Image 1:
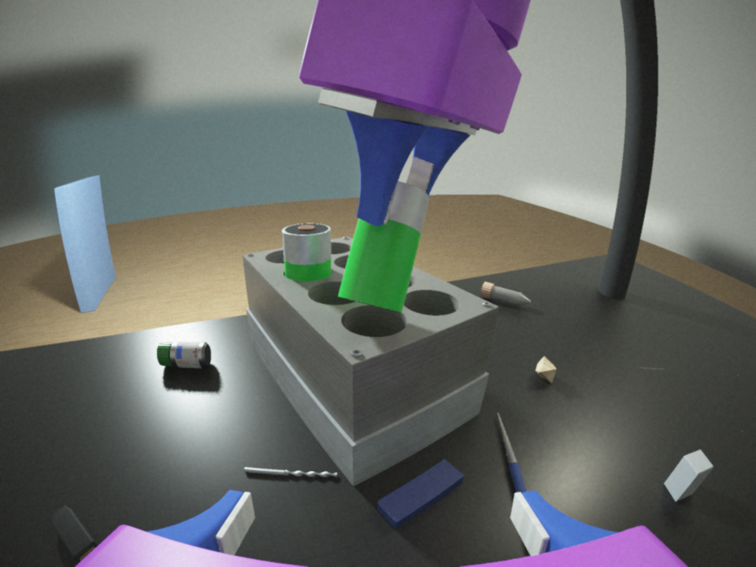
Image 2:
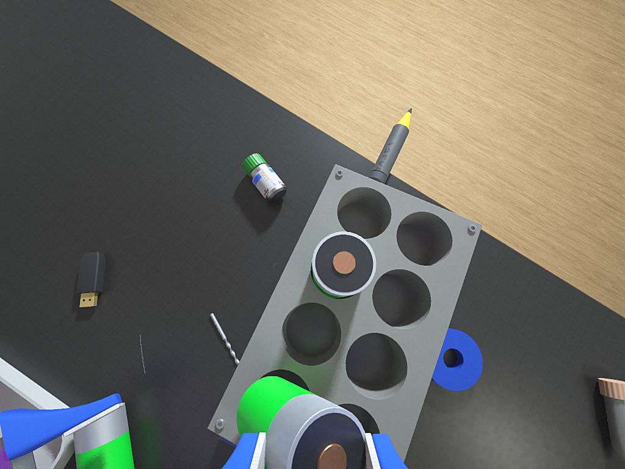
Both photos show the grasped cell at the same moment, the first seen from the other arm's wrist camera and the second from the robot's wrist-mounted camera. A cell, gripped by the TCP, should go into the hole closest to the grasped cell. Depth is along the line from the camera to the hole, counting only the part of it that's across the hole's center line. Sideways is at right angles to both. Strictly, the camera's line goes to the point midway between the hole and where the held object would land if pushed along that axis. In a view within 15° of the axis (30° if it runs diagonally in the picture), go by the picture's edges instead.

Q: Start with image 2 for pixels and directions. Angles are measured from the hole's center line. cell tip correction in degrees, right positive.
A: 26
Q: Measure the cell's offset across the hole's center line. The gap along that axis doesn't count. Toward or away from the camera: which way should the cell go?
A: Toward the camera
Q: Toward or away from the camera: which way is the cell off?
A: Away from the camera
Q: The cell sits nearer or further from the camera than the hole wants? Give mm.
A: Further, 2.0 mm.
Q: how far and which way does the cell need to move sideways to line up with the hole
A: 4.7 mm right
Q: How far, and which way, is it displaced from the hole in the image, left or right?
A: 4.7 mm left
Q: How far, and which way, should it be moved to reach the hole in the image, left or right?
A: 4.7 mm right
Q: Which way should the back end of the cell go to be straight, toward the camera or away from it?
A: Away from the camera, by 13°.
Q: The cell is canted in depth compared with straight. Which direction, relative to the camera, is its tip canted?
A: Away from the camera
